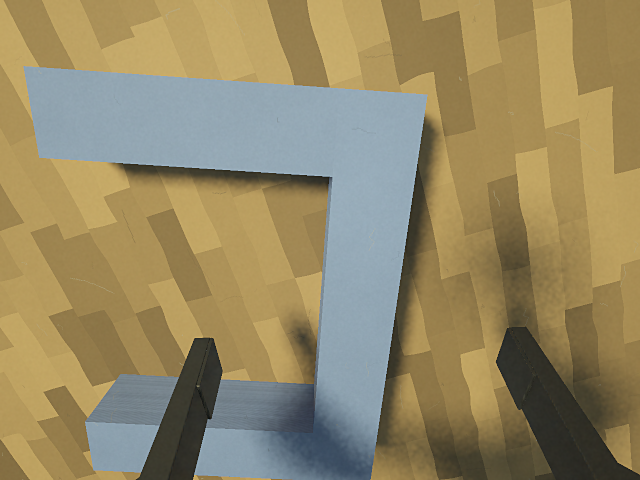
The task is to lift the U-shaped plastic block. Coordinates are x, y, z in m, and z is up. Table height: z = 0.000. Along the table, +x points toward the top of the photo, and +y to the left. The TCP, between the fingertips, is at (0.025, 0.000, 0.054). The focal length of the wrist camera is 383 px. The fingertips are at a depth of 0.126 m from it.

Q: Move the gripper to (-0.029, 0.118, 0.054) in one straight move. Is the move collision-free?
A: Yes.
